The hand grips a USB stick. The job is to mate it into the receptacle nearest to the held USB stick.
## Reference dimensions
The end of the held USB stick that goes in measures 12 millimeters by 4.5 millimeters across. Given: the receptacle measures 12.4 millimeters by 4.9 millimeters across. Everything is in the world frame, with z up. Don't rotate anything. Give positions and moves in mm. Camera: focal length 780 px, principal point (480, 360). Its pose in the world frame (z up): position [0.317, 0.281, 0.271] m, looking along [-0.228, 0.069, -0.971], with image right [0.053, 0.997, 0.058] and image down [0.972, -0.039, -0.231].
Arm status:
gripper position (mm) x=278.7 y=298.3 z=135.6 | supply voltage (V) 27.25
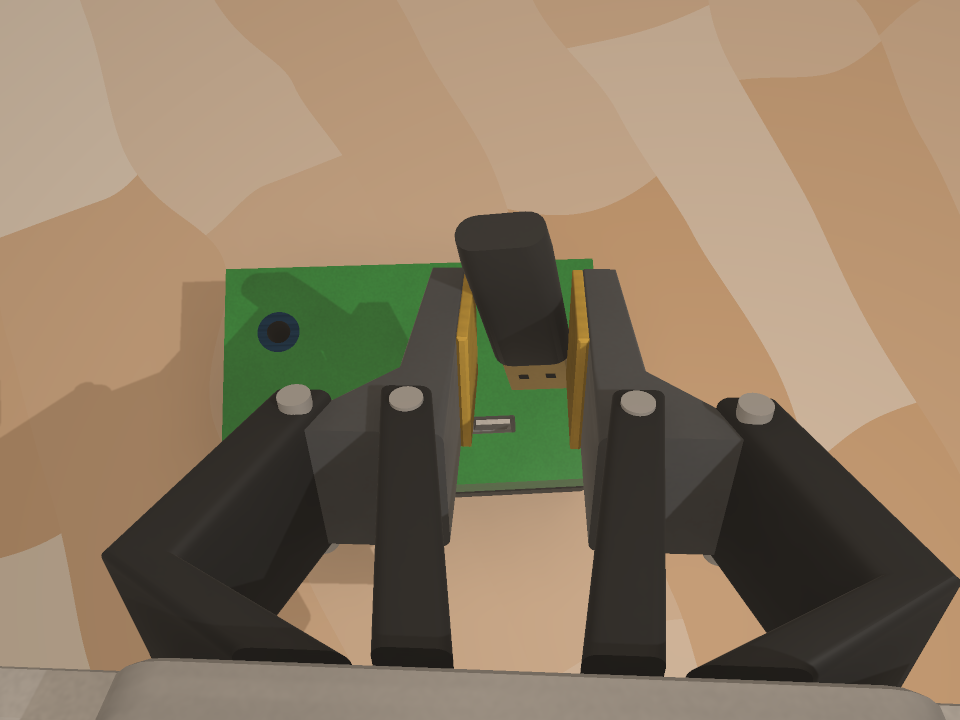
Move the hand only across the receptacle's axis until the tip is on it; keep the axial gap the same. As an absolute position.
x=277.9 y=293.4 z=135.6

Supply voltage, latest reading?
27.25 V
